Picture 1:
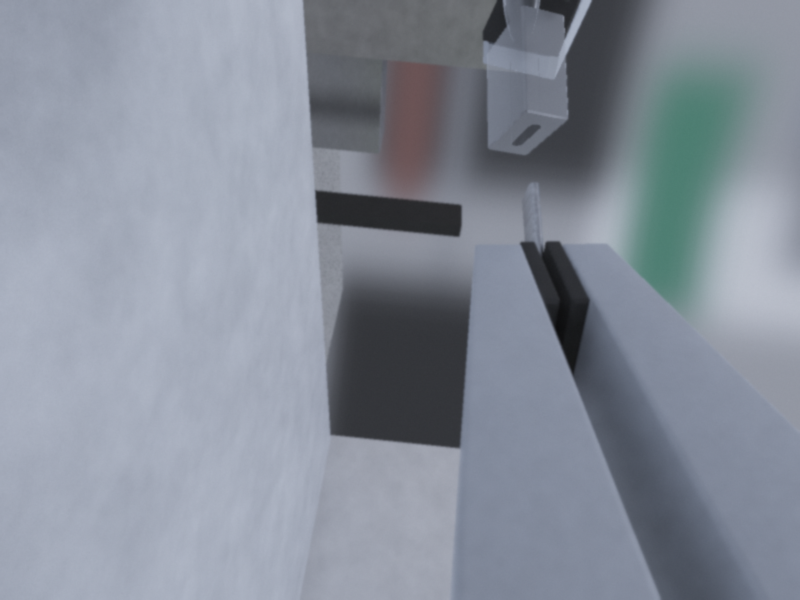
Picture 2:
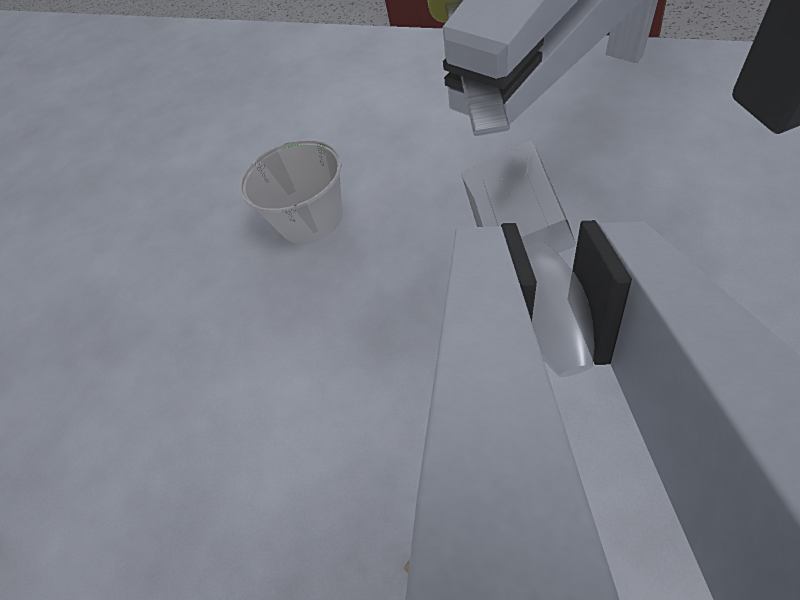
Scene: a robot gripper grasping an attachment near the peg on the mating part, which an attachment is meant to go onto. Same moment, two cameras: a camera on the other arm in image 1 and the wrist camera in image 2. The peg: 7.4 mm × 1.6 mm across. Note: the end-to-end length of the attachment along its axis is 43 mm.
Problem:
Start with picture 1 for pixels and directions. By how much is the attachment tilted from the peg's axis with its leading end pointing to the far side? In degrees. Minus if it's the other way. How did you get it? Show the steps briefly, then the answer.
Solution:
Leading end at (525, 135)
20 mm back along its center line: (523, 35)
If it were straight, that would be at (519, 41)
The difference has a component of 4.9 px to the near side
At about 3.84 px/mm, that's 4.9 / 3.84 = 1.3 mm
Its rear end leans asin(1.3 / 20) = 4° that way, so its leading end points to the far side
So: +4
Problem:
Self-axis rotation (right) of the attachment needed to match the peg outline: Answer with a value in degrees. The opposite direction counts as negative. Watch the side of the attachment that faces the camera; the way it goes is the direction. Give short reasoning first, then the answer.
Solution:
Across its leading end, its midline runs from (504, 131) to (546, 139)
Matched to the peg, that would run from (502, 135) to (549, 135)
So it's rolled about 18° right
So: -18
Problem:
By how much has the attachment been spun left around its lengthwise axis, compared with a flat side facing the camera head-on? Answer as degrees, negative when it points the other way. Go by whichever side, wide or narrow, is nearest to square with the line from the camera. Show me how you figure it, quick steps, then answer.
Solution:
Across its leading end, its midline runs from (504, 131) to (546, 139)
Square to the camera, that would run from (501, 137) to (550, 133)
So it's rolled about 30° right
So: -30
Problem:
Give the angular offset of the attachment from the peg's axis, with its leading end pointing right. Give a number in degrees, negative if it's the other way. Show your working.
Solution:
Leading end at (525, 135)
20 mm back along its center line: (523, 35)
If it were straight, that would be at (519, 41)
The difference has a component of 4.4 px right
At about 5.59 px/mm, that's 4.4 / 5.59 = 0.8 mm
Its rear end leans asin(0.8 / 20) = 2° that way, so its leading end points left
So: -2
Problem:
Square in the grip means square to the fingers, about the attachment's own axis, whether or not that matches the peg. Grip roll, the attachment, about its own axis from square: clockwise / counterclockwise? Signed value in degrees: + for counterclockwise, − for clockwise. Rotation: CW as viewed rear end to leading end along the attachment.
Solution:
+24
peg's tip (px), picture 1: (530, 192)
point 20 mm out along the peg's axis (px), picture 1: (522, 92)
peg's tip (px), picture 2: (491, 130)
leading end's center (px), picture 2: (501, 169)
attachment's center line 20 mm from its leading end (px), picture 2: (531, 250)
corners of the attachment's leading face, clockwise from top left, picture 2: (459, 171), (532, 138), (542, 167), (474, 198)
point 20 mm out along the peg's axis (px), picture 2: (510, 204)
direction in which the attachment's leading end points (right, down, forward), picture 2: [-0.14, -0.82, 0.56]
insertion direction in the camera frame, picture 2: [-0.08, -0.84, 0.53]
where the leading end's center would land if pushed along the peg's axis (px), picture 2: (491, 130)
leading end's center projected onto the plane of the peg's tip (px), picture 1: (529, 192)
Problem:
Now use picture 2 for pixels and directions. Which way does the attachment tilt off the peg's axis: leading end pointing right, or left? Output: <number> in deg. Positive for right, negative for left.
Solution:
-4
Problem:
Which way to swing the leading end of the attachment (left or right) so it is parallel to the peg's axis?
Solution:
right
